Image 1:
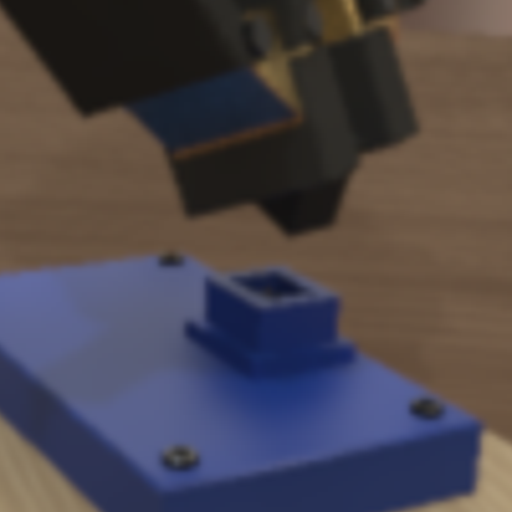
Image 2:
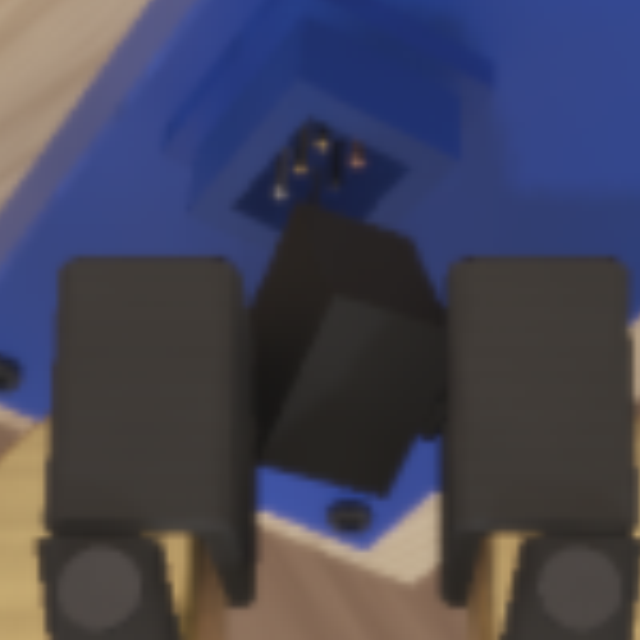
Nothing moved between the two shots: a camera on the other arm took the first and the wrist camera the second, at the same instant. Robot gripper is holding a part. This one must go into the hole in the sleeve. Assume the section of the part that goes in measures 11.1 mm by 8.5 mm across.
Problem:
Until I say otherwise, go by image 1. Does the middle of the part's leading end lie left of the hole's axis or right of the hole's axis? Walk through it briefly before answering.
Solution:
Leading end at [287, 212], hole at [271, 285]
Gap along the axis ≈ 11.8 mm
Pushed straight in, it lands at [283, 289]
Its miss has a component of 11.6 px right
Scale that way ≈ 6.76 px/mm
Offset = 11.6 / 6.76 = 1.7 mm
So: Right
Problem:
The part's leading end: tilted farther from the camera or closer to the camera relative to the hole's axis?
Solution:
Farther
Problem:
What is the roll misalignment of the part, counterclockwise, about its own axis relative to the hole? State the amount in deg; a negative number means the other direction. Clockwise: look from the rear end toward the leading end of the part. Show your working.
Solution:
Across its leading end, its midline runs from [265, 190] to [310, 234]
Matched to the hole, that would run from [269, 189] to [305, 235]
So it's rolled about 8° counterclockwise
So: +8
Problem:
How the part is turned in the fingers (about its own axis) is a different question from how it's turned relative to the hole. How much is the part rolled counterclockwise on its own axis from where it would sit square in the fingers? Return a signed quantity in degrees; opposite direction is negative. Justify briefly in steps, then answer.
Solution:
Across its leading end, its midline runs from [265, 190] to [310, 234]
Square in the fingers, that would run from [255, 194] to [320, 229]
So it's rolled about 24° clockwise
So: -24
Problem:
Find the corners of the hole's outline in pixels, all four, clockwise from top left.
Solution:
[227, 278], [276, 271], [317, 293], [266, 300]
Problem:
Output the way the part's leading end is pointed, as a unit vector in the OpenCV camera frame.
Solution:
[-0.23, 0.75, 0.62]
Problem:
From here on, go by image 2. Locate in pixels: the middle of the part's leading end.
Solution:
[321, 285]
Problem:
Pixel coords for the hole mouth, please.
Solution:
[320, 188]
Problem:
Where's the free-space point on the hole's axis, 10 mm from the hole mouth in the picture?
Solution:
[312, 288]
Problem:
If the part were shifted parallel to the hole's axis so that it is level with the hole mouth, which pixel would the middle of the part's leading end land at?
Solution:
[330, 166]
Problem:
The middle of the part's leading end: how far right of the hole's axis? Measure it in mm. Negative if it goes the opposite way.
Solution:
+0.7
